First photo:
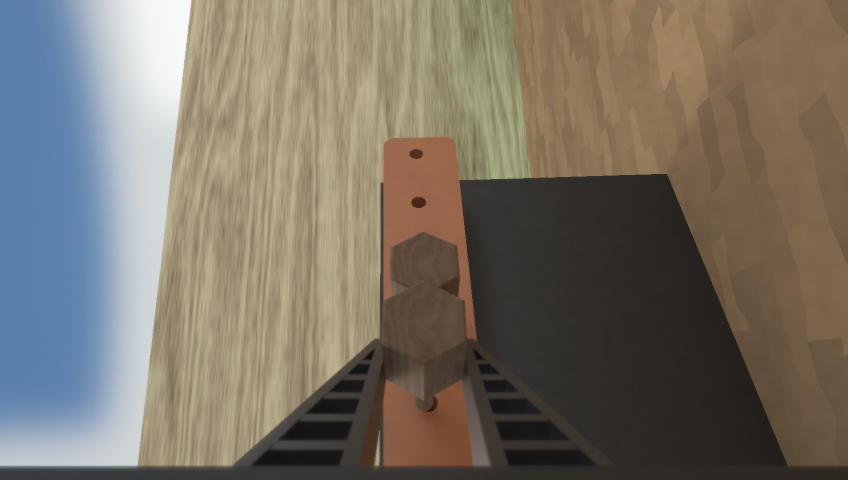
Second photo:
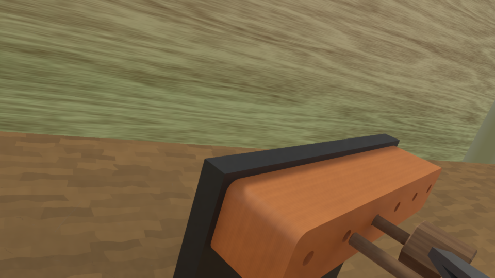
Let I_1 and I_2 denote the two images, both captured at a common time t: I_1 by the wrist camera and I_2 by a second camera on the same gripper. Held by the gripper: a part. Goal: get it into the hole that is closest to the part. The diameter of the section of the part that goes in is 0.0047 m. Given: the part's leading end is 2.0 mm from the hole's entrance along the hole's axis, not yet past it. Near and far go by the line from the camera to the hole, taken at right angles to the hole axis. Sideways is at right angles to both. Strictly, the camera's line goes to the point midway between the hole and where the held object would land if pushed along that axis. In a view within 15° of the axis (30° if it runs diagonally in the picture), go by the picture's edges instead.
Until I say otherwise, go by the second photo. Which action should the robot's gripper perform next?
Move the part 0.6 mm toward the bottom of the picture and 1.4 mm to the far side. Then guide it straight in.
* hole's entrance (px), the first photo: (428, 402)
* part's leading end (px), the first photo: (424, 403)
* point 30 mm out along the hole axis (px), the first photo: (429, 353)
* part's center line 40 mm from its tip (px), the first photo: (423, 332)
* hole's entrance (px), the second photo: (346, 236)
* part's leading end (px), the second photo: (351, 237)
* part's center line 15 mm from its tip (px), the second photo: (393, 266)
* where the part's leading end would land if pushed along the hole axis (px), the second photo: (346, 234)
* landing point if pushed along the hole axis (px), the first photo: (424, 406)
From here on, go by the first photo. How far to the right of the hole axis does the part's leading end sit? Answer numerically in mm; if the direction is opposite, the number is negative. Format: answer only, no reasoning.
-1.1
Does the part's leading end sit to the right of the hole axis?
no
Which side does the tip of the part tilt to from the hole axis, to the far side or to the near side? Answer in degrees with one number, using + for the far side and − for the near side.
0.0
